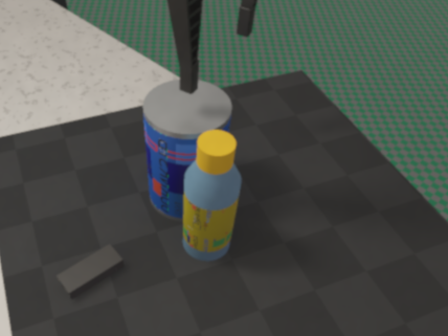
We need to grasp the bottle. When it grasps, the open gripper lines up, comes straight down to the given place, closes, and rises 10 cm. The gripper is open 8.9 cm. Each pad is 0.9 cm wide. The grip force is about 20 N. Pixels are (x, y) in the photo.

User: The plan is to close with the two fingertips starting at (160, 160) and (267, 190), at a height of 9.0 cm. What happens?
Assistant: It's held firmly, and lifts cleanly.
